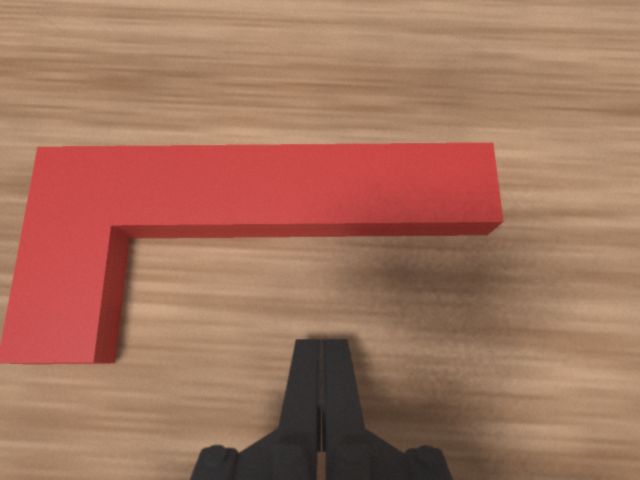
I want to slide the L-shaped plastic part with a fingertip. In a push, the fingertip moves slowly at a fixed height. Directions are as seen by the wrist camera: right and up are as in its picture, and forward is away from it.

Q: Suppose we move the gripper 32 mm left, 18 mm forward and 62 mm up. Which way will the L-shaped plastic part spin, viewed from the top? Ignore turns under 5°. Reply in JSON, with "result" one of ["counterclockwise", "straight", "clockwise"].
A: {"result": "counterclockwise"}

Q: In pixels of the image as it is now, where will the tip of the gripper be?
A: (227, 166)

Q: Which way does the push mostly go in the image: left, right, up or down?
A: up

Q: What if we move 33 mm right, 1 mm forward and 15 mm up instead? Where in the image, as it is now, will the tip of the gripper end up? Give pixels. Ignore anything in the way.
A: (429, 312)
